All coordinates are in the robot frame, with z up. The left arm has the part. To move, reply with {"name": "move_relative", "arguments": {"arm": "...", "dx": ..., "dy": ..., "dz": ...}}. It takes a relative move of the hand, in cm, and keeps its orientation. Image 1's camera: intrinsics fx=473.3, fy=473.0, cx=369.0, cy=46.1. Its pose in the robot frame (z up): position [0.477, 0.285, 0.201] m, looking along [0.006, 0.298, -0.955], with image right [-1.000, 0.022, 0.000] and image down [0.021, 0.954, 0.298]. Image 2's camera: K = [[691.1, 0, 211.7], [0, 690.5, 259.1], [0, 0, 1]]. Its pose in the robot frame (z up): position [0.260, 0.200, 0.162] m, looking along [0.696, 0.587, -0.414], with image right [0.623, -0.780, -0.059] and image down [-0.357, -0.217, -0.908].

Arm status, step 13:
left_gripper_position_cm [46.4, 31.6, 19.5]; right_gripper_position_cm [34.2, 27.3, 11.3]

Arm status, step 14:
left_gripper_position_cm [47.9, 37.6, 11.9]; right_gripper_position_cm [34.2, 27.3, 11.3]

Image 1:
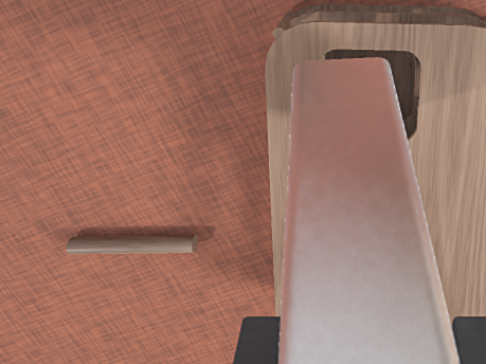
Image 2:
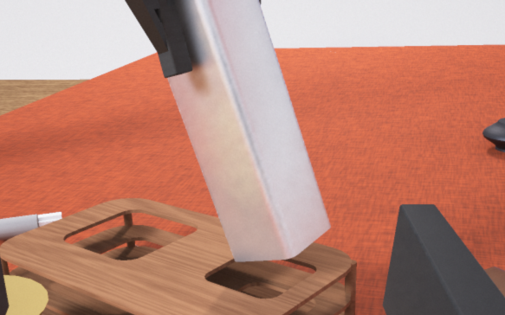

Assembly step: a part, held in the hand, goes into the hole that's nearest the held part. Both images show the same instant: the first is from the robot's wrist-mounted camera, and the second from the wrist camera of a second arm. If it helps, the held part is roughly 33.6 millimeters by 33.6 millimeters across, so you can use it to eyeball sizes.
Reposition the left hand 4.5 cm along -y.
{"name": "move_relative", "arguments": {"arm": "left", "dx": 0.0, "dy": -4.5, "dz": 0.0}}

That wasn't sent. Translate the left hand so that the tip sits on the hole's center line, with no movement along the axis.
{"name": "move_relative", "arguments": {"arm": "left", "dx": -1.0, "dy": 0.5, "dz": 0.0}}
